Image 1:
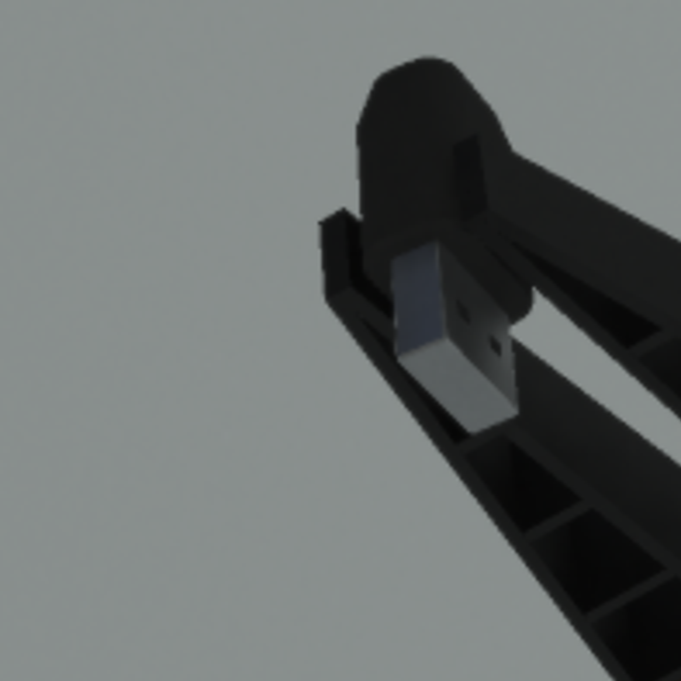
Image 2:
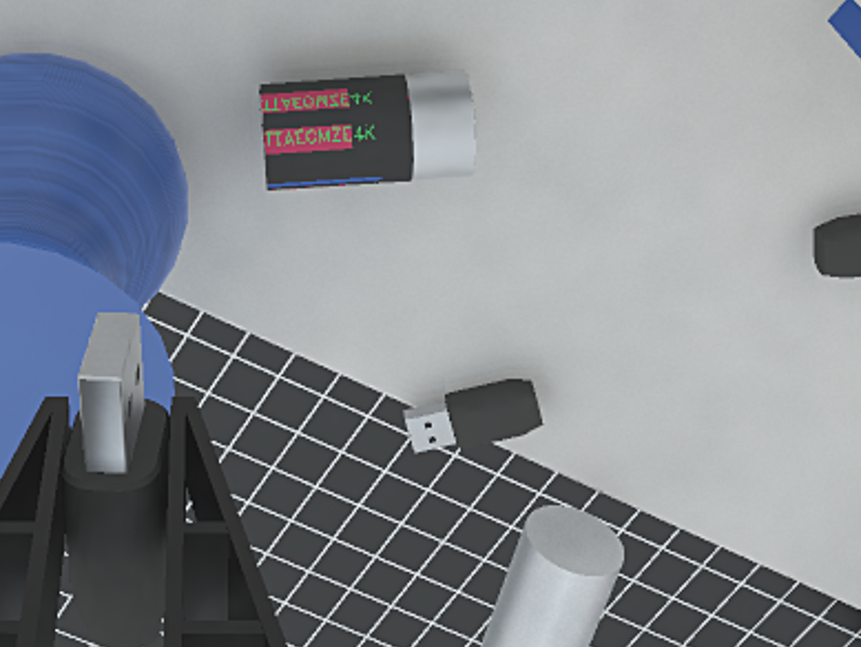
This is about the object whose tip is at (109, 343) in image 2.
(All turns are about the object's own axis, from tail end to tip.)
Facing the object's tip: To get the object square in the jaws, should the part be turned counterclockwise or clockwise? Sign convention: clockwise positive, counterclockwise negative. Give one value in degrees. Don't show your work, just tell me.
-7

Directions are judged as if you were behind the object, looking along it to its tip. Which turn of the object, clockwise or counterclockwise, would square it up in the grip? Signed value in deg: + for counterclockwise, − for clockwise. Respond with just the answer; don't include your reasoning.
-7

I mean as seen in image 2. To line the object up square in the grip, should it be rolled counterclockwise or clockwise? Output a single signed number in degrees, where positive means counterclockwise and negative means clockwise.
7

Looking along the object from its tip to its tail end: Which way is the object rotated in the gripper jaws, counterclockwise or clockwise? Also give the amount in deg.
7° clockwise

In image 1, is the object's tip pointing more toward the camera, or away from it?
toward
